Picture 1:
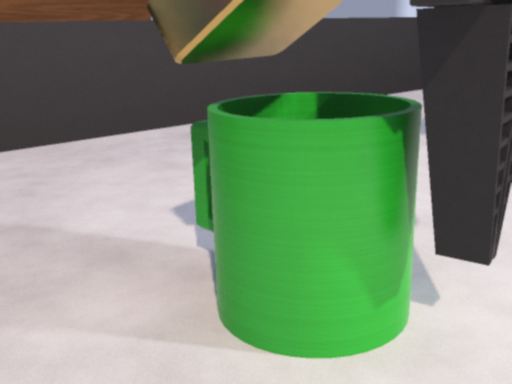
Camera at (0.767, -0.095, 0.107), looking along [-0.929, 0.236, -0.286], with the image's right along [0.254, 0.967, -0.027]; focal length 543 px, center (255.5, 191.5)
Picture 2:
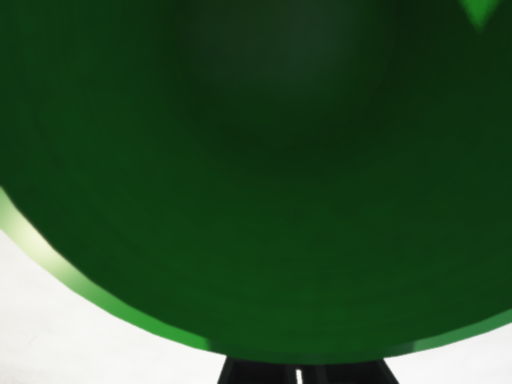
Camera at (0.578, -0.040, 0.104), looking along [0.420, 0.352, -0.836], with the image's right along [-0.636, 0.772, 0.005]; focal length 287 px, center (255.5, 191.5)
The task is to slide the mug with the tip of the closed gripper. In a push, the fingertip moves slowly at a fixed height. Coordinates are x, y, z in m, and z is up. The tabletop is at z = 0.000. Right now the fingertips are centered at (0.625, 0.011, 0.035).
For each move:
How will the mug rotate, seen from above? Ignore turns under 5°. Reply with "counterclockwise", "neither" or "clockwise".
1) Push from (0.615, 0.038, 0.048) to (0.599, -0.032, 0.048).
clockwise
